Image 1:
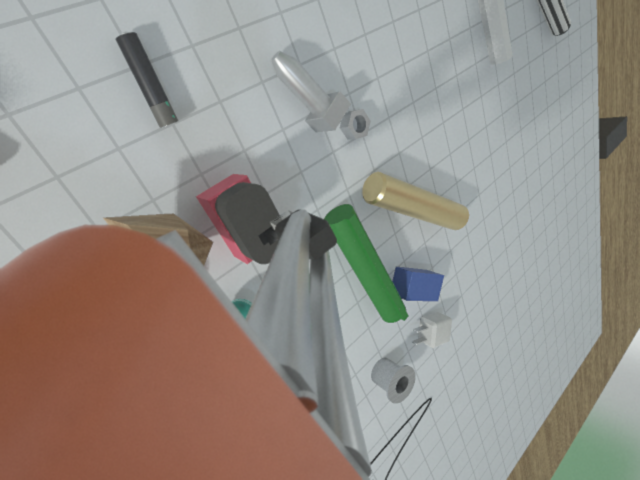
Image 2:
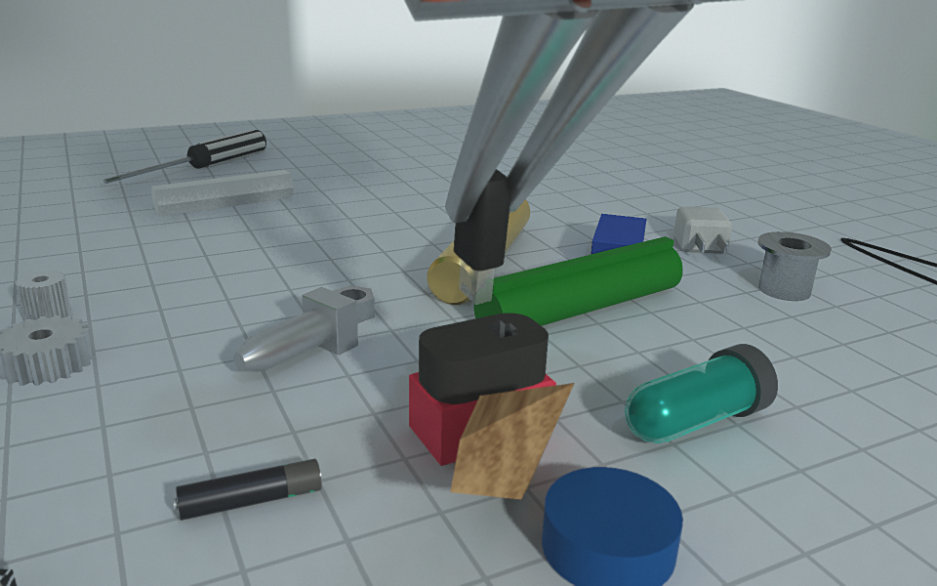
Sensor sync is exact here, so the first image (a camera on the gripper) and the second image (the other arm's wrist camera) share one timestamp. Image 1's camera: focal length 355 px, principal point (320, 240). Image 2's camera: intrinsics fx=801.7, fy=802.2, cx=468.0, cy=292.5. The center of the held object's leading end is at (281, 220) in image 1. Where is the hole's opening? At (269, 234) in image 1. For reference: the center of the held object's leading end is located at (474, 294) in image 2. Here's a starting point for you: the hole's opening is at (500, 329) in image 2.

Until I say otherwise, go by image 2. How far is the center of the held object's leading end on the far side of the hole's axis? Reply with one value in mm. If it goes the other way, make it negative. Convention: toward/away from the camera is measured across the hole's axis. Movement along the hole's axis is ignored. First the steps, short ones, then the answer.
Image 2: tip at (474, 294), hole at (500, 329)
Image 1: tip at (281, 220), hole at (269, 234)
Let g be the gap along the axis, d the offset away from image 2's camera, and s the offset to the right in image 2
s ≈ -9.5 mm
In image 2 it looks 11.5 mm out along the axis: 0.89 g + 0.45 d + 0.01 s = 11.5
In image 1 it looks 3.4 mm out along the axis: 0.48 g + 0.8 d + 0.35 s = 3.4
Solving: g = 12.6 mm, d = 0.8 mm
Final answer: 0.8
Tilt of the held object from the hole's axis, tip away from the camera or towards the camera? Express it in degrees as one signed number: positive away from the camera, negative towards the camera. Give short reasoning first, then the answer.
If it were straight, the held object would be seen about 65° from end-on
It's seen about 58° from end-on
Its back end leans 65 - 58 = 7° towards the camera, so its tip points away from the camera
Final answer: 7
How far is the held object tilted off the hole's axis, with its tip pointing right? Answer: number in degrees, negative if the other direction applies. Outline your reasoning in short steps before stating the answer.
Tip at (474, 294)
30 mm back along its center line: (481, 218)
If it were straight, that would be at (477, 213)
The difference has a component of 4.4 px right
At about 3.0 px/mm, that's 4.4 / 3.0 = 1.5 mm
Its back end leans asin(1.5 / 30) = 3° that way, so its tip points left
Final answer: -3
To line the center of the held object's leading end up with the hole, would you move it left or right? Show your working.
Tip at (474, 294), hole at (500, 329)
Gap along the axis ≈ 12.4 mm
Pushed straight in, it lands at (473, 326)
Its miss has a component of 26.7 px left
Scale that way ≈ 2.8 px/mm
Offset = 26.7 / 2.8 = 9.5 mm
Final answer: right
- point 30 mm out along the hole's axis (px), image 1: (296, 245)
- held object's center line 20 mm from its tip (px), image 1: (296, 229)
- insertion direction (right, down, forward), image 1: [-0.57, -0.18, 0.80]
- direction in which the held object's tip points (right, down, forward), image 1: [-0.45, -0.24, 0.86]
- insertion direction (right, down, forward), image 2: [-0.03, 0.91, 0.41]
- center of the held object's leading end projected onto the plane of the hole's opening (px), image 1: (271, 217)
